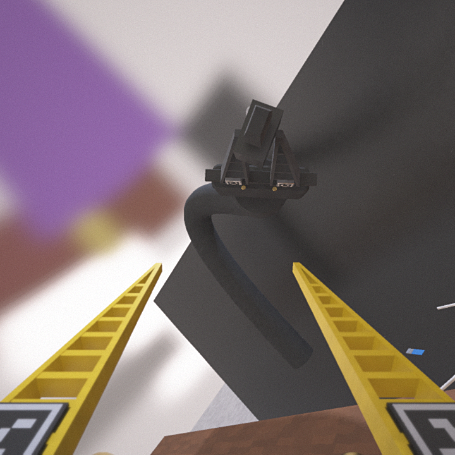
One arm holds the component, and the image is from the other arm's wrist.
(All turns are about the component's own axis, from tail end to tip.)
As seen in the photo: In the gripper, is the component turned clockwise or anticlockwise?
Clockwise
